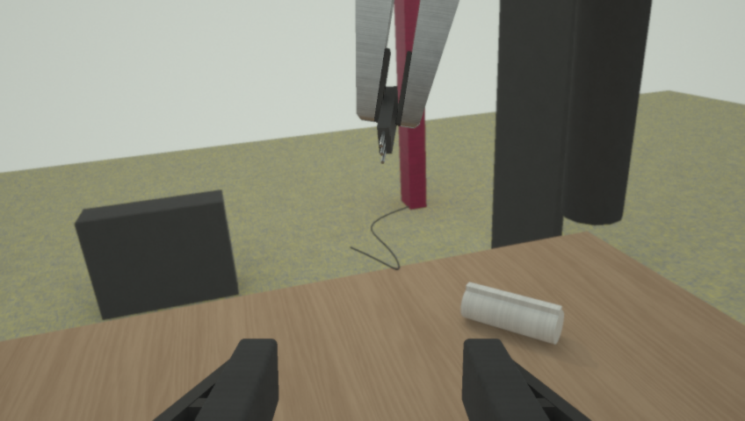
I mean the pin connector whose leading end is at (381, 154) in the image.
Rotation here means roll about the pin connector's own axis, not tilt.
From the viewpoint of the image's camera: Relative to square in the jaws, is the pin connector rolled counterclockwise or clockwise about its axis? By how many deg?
Counterclockwise, 11°
